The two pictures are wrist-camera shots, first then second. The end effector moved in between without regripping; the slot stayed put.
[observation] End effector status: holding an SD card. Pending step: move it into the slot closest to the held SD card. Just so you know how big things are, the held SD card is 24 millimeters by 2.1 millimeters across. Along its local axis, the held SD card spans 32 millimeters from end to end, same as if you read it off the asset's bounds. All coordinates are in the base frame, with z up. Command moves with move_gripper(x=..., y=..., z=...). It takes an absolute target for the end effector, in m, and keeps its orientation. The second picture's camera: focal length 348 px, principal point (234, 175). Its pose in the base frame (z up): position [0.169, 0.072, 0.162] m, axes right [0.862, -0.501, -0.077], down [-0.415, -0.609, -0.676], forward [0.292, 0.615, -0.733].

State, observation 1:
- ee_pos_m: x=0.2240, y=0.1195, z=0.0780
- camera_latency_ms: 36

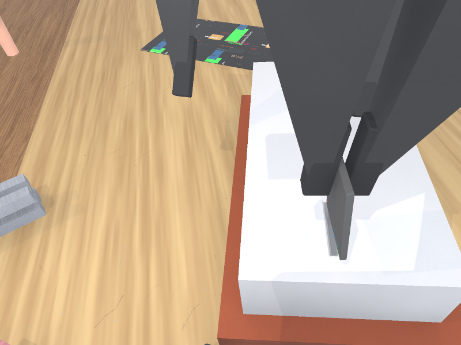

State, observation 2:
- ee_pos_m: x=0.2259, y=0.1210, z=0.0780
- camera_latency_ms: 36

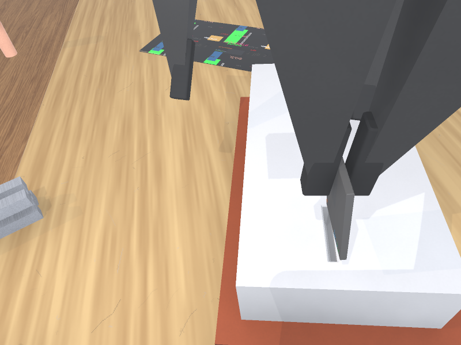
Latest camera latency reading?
36 ms
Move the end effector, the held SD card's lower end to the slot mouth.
move_gripper(x=0.2298, y=0.1267, z=0.0665)
